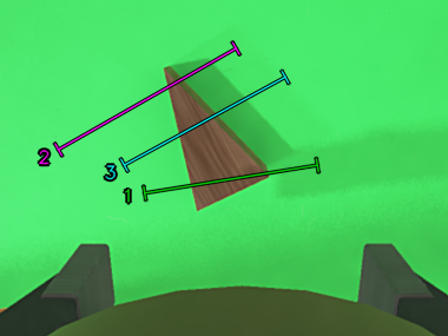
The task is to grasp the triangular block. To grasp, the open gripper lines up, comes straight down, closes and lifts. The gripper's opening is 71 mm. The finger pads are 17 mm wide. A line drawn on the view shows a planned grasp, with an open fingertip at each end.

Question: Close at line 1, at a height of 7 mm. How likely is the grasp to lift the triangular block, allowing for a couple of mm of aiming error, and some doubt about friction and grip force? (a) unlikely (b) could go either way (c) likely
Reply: c
